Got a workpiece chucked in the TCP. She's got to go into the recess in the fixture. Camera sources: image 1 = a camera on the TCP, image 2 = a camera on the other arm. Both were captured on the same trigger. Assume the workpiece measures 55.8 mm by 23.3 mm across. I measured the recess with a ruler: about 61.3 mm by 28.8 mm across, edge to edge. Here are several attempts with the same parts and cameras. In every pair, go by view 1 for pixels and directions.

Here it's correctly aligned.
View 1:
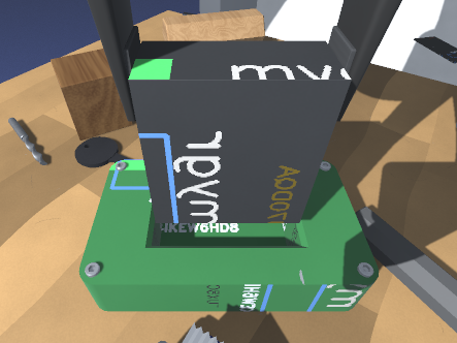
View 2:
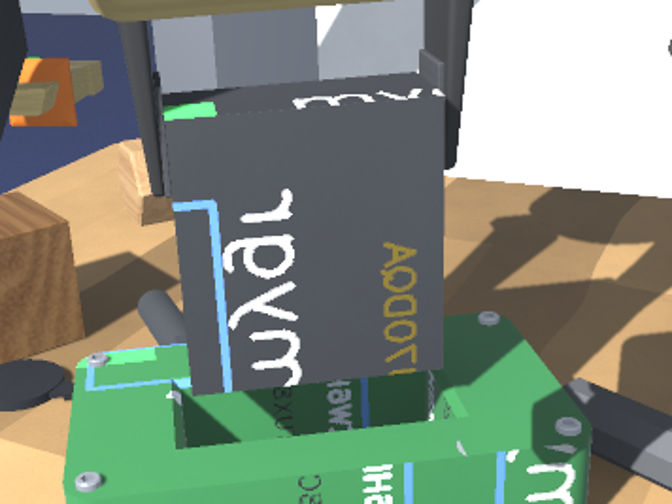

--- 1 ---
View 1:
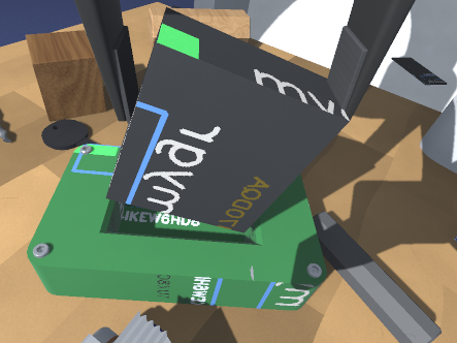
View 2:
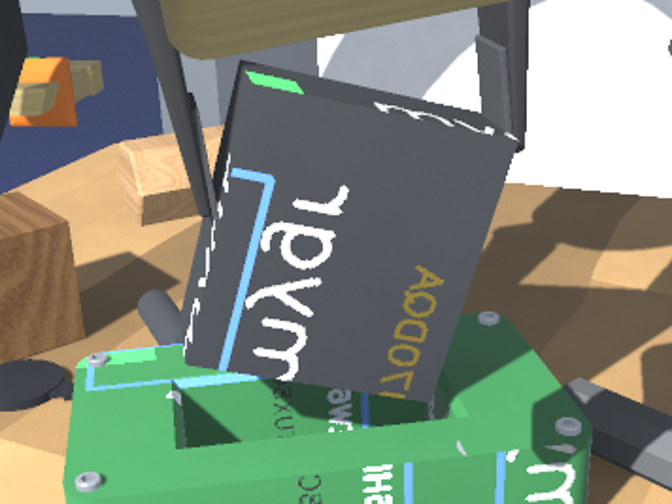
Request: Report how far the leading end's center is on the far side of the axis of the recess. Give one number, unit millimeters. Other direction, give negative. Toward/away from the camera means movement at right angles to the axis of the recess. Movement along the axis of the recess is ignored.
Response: -2
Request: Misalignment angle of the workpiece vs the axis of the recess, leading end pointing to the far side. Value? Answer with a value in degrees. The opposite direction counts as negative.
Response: 0

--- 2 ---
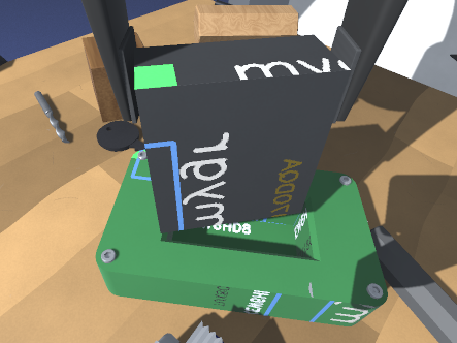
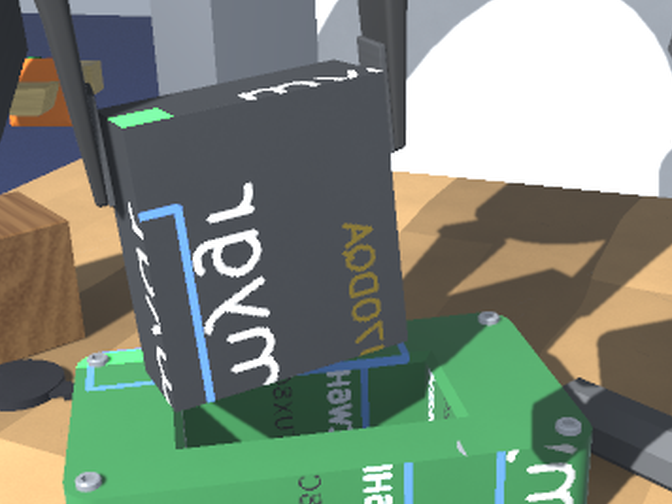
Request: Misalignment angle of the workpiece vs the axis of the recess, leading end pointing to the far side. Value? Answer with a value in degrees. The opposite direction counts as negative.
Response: -2

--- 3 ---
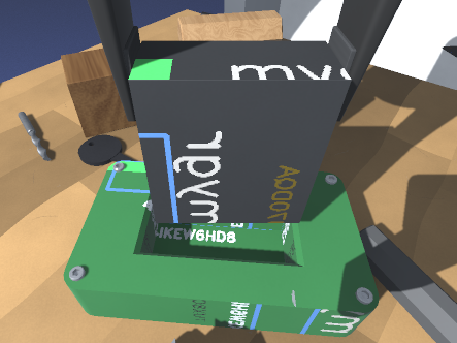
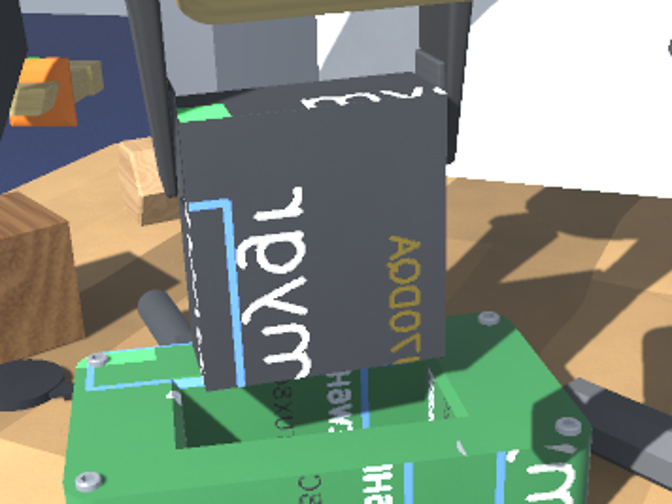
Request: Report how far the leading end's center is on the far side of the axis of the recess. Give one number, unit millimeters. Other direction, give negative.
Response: 7
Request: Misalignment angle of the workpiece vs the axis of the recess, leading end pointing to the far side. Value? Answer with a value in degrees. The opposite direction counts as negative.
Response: 0

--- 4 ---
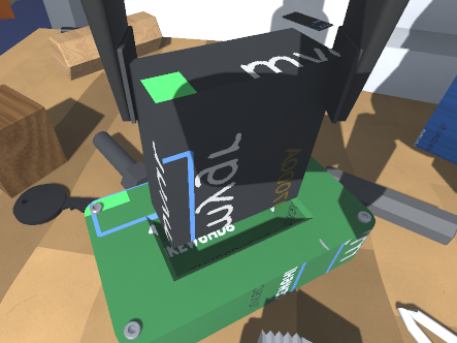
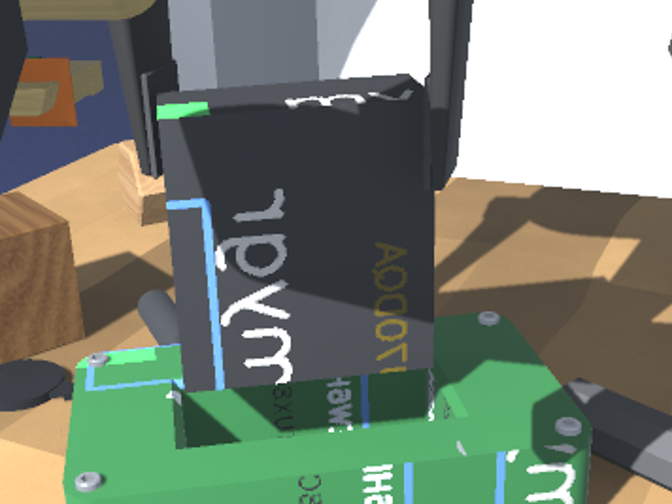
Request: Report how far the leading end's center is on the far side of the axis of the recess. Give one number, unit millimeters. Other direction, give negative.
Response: 1
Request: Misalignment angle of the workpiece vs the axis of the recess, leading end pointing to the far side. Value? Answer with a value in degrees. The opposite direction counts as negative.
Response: 0
